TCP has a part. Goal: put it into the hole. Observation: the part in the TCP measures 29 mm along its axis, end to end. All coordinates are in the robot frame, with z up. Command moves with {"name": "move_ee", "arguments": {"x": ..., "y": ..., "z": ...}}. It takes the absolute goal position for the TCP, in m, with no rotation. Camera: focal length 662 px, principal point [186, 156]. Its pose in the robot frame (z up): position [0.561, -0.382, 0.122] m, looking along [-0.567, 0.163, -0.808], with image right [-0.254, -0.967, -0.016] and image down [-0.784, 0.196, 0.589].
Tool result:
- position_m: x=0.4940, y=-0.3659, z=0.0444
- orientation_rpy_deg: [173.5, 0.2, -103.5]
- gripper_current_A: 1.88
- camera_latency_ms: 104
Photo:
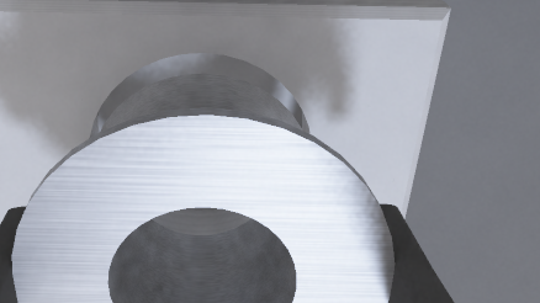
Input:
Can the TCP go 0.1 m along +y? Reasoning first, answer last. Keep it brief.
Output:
Now at x=0.4940, y=-0.3659, z=0.0444
Move by x=0.0000, y=0.1000, z=0.0000
x: 0.4940 + 0.0000 = 0.4940
y: -0.3659 + 0.1000 = -0.2659
z: 0.0444 + 0.0000 = 0.0444
=> {"name": "move_ee", "arguments": {"x": 0.4940, "y": -0.2659, "z": 0.0444}}

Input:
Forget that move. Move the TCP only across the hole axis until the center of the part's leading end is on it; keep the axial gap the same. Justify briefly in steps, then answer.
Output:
Now at x=0.4940, y=-0.3659, z=0.0444
Move by x=-0.0001, y=0.0002, z=0.0000
x: 0.4940 - 0.0001 = 0.4939
y: -0.3659 + 0.0002 = -0.3657
z: 0.0444 + 0.0000 = 0.0444
=> {"name": "move_ee", "arguments": {"x": 0.4939, "y": -0.3657, "z": 0.0444}}
